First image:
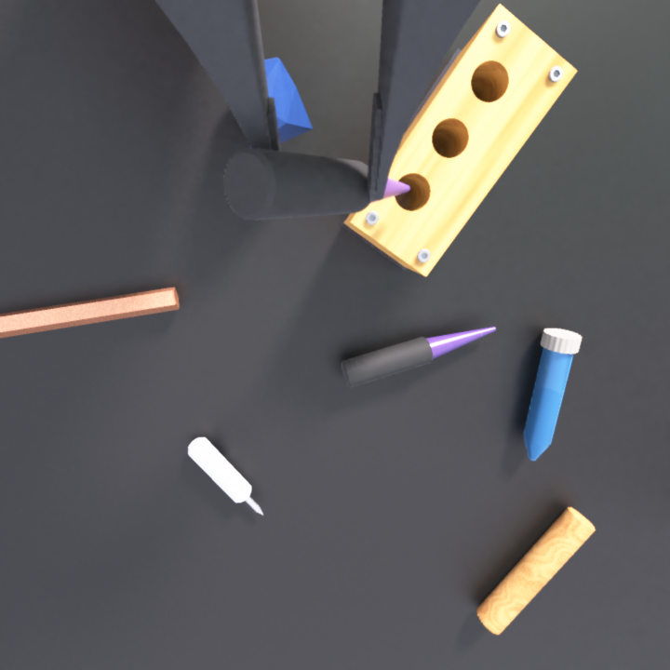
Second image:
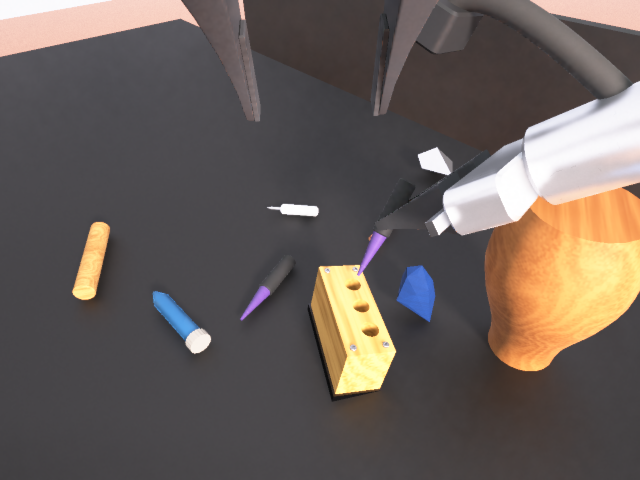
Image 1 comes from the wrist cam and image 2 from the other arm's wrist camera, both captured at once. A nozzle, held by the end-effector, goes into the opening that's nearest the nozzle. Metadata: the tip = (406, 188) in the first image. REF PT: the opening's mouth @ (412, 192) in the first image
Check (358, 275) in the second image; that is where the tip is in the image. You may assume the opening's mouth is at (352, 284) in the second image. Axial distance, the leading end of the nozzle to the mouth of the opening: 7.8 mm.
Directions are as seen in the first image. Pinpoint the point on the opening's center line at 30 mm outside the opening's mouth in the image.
(433, 184)
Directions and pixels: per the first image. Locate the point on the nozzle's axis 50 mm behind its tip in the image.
(326, 186)
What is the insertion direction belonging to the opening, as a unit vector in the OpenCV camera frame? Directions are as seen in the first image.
[-0.03, -0.22, 0.97]
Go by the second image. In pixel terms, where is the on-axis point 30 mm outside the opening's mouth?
(360, 255)
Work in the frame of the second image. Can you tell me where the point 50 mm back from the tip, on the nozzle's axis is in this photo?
(389, 216)
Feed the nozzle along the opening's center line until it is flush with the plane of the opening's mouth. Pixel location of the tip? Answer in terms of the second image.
(355, 282)
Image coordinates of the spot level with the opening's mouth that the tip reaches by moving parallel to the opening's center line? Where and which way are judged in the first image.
(402, 190)
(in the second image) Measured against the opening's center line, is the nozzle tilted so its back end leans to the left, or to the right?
right
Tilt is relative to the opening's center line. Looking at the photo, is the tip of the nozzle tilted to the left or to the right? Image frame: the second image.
To the left.
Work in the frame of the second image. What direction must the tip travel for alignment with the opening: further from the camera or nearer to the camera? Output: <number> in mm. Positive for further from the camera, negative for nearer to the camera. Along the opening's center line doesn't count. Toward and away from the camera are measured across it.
-2.8
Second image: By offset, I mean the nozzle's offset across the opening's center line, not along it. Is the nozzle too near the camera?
No
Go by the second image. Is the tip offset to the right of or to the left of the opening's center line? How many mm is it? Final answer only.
right, 2.1 mm
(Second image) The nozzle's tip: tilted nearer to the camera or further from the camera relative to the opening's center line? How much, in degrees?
nearer, 32°
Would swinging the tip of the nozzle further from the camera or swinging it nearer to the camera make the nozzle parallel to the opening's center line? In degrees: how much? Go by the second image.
further, 32°
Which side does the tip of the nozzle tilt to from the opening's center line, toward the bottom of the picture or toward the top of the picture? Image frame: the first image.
up
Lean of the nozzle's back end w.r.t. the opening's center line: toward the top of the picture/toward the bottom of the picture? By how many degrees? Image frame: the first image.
down, 3°
